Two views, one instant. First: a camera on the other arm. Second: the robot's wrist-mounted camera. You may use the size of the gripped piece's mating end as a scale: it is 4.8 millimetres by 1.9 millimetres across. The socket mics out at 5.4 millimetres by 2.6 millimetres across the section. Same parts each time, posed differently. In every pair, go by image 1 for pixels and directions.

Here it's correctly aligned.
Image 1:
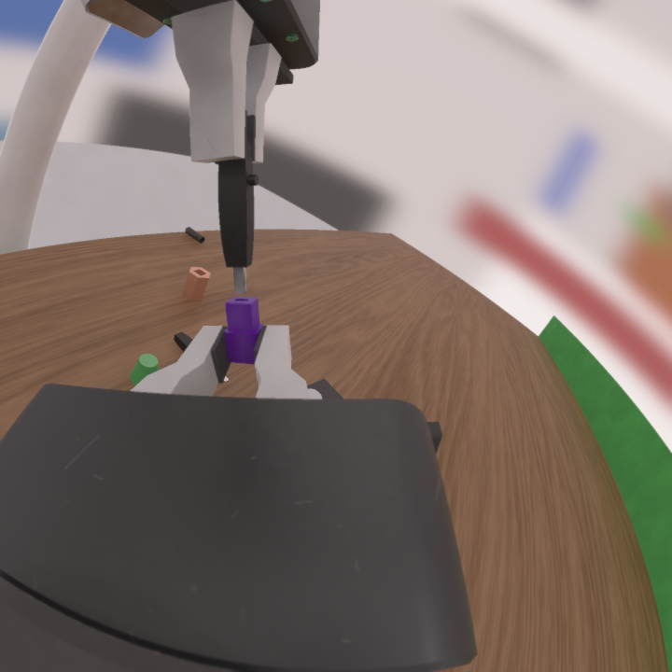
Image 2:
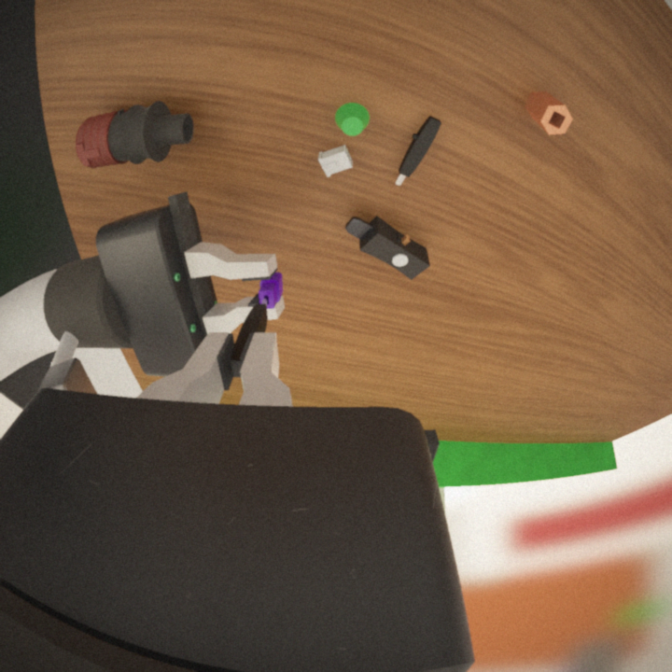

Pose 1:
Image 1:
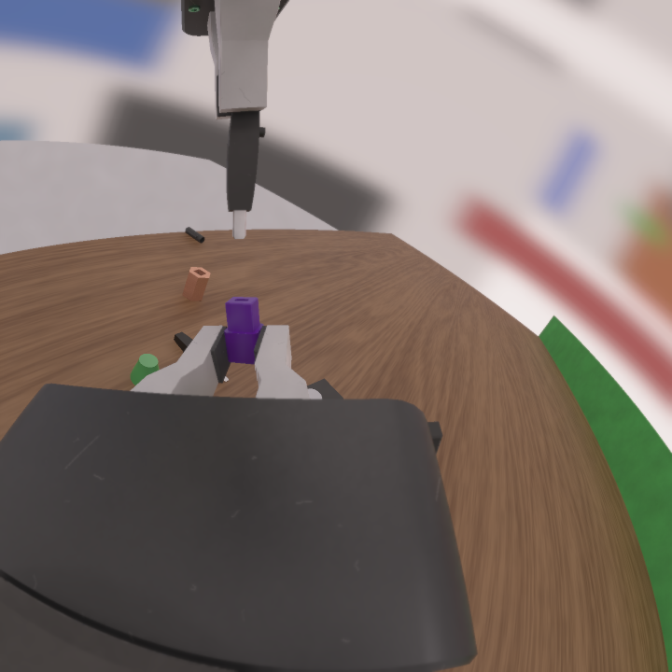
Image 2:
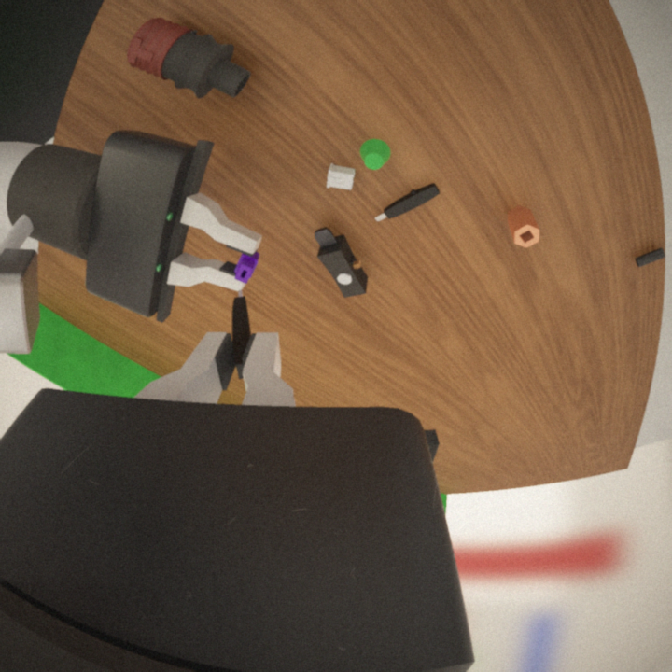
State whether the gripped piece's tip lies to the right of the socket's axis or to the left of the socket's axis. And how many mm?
0 mm
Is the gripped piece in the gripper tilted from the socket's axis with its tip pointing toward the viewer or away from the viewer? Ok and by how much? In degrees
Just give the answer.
8 degrees toward
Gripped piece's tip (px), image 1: (239, 239)
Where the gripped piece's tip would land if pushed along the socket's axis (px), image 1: (242, 298)
